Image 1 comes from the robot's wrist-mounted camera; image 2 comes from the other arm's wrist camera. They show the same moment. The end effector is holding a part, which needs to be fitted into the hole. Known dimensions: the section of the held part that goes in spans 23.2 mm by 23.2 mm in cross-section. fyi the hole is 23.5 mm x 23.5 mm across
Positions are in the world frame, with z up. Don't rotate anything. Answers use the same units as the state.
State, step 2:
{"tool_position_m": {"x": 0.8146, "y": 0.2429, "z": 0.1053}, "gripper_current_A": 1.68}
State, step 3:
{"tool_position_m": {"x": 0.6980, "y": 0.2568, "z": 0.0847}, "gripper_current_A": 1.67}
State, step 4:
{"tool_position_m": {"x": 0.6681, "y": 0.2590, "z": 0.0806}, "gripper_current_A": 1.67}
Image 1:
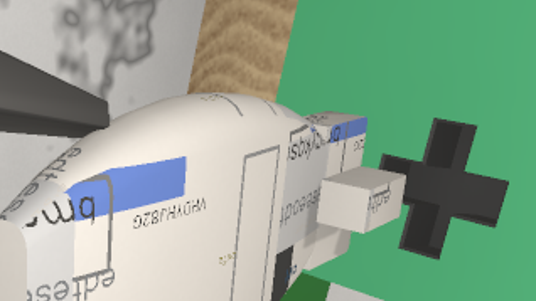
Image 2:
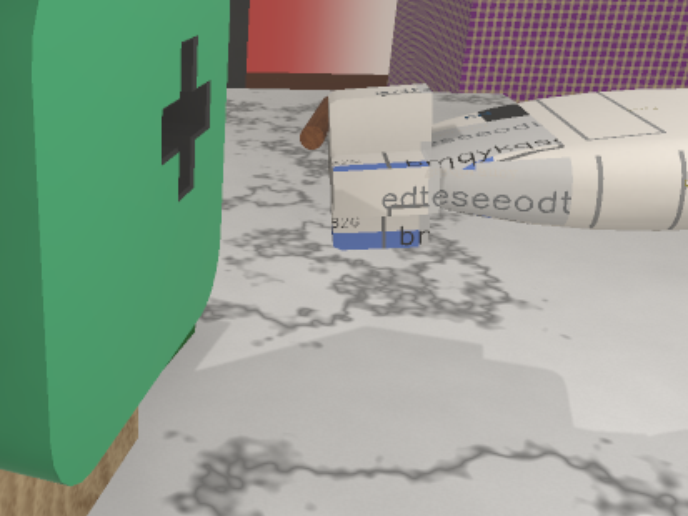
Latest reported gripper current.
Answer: 1.67 A

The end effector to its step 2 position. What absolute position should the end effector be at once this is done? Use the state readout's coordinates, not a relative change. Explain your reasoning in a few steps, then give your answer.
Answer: Now at {"x": 0.6681, "y": 0.2590, "z": 0.0806}
Move by {"x": 0.1465, "y": -0.0161, "z": 0.0247}
x: 0.6681 + 0.1465 = 0.8146
y: 0.2590 - 0.0161 = 0.2429
z: 0.0806 + 0.0247 = 0.1053
Final answer: {"x": 0.8146, "y": 0.2429, "z": 0.1053}
